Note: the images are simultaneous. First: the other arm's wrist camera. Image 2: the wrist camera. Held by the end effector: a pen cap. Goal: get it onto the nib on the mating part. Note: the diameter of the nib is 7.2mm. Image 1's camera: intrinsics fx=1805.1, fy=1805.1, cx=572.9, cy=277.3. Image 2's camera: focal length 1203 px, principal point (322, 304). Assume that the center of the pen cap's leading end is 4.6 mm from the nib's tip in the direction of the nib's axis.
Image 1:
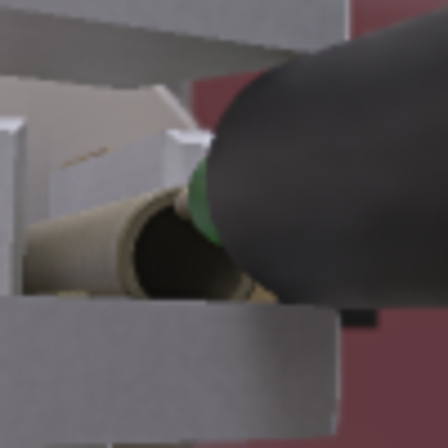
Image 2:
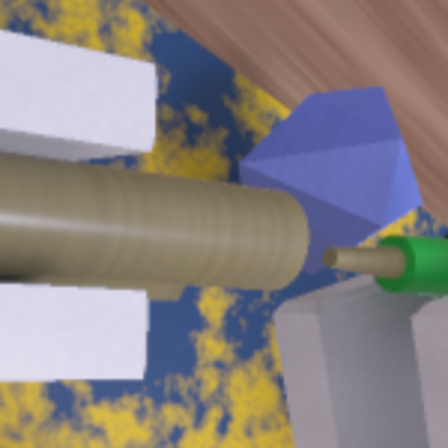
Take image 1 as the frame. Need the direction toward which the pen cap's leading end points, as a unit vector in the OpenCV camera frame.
[0.48, -0.03, -0.88]

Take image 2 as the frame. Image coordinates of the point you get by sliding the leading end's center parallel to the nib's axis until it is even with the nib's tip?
(306, 243)

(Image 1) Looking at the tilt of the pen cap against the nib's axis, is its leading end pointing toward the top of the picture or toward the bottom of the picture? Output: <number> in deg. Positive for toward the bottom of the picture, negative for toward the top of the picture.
-1

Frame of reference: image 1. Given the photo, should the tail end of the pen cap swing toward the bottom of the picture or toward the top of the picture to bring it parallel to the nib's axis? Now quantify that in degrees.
Up, 1°

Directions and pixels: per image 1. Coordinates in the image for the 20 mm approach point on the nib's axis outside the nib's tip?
(115, 217)

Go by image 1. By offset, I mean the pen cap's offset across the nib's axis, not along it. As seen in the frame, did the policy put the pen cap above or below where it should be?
Below

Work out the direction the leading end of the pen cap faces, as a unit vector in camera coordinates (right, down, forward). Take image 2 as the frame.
[0.70, 0.04, 0.71]

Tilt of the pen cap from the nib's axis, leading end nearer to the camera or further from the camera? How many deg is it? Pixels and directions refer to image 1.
0°

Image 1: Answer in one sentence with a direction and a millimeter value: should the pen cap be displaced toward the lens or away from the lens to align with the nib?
It should be displaced 0.9 mm toward the lens.

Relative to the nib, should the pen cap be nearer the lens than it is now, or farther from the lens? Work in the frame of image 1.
Nearer

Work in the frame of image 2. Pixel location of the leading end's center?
(275, 240)

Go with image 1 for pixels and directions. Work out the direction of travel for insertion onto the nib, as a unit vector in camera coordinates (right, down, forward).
[0.48, -0.01, -0.88]

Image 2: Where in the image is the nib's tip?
(329, 257)

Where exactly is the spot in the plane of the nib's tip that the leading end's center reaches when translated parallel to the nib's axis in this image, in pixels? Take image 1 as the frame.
(209, 257)

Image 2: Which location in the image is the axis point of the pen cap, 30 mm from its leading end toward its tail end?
(22, 215)

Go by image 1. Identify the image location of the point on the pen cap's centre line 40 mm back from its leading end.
(60, 277)

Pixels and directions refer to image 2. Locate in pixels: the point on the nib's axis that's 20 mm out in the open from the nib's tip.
(182, 243)

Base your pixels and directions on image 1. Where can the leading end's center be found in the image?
(190, 258)

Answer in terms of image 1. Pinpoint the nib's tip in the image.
(190, 205)
